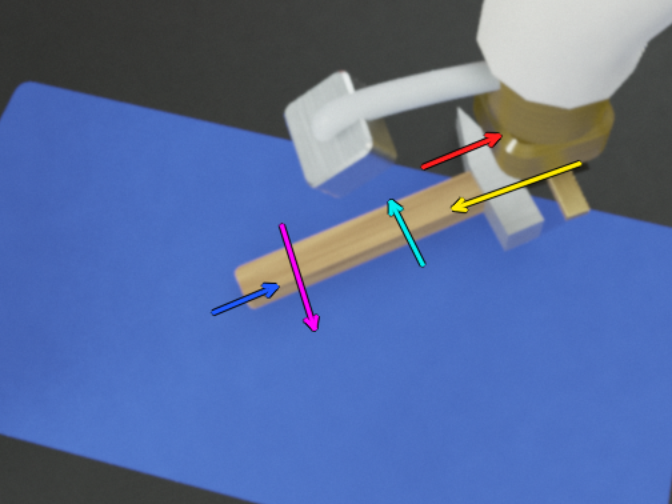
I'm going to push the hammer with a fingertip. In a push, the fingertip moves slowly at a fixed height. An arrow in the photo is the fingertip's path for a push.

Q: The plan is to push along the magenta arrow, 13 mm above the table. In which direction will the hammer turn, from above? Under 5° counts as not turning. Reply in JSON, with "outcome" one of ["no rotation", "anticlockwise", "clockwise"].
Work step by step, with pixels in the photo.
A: The push goes from (281, 225) to (314, 328).
In the photo, it goes mostly down.
The center of mass is at (483, 191).
The push's line passes left of the center of mass.
Pushing down, left of the center of mass, turns it counterclockwise.
Answer: {"outcome": "anticlockwise"}
